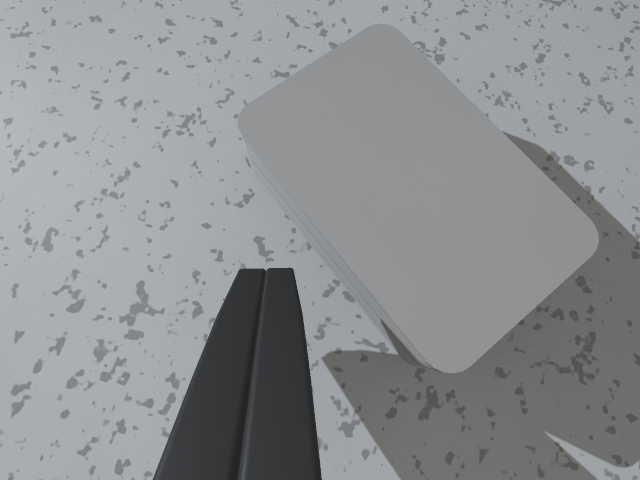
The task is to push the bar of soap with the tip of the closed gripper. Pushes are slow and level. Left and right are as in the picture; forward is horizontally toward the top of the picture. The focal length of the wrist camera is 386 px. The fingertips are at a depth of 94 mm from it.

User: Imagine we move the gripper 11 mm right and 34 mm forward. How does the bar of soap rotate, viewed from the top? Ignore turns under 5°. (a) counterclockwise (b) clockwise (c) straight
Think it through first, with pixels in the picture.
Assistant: The push goes from (269, 291) to (316, 162).
In the picture, it goes mostly up.
The center of mass is at (401, 194). Projected to the push's height, it's at (404, 189).
The push's line passes left of the center of mass.
Pushing up, left of the center of mass, turns it clockwise.
Answer: b

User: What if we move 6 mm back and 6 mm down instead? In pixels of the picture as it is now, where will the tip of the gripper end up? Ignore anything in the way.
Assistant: (271, 319)

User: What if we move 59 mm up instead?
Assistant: (204, 205)

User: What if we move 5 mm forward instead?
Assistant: (270, 271)
